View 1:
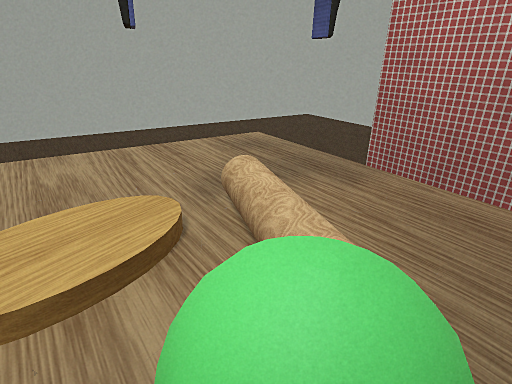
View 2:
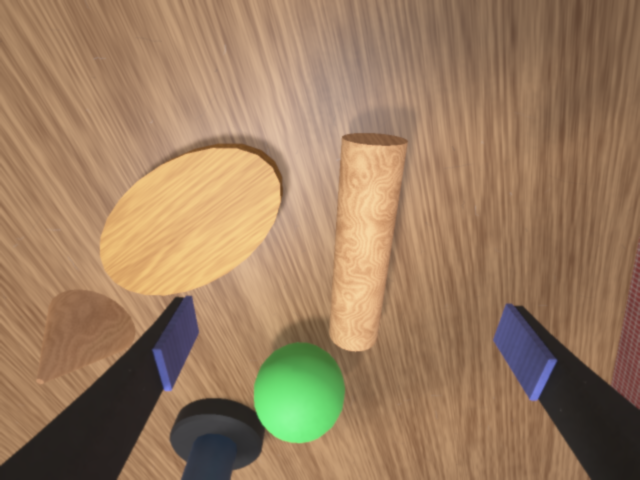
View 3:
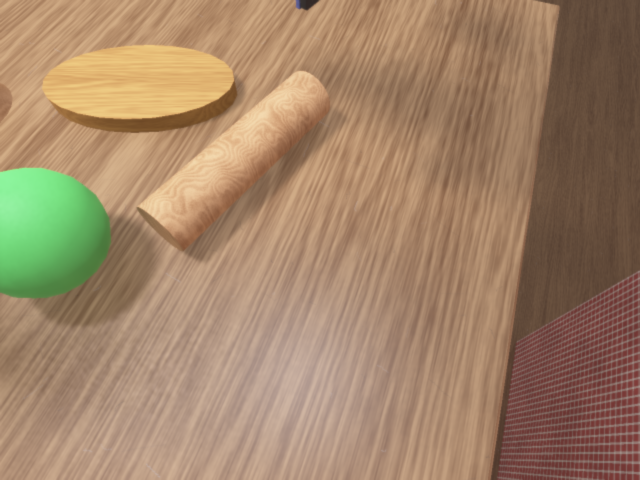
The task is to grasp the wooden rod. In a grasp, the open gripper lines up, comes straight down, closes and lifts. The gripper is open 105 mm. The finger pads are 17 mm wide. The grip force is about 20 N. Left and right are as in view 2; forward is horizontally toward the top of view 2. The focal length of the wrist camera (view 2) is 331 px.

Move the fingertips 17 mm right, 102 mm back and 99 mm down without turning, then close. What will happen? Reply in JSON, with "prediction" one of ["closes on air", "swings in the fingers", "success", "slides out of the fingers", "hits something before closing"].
{"prediction": "success"}
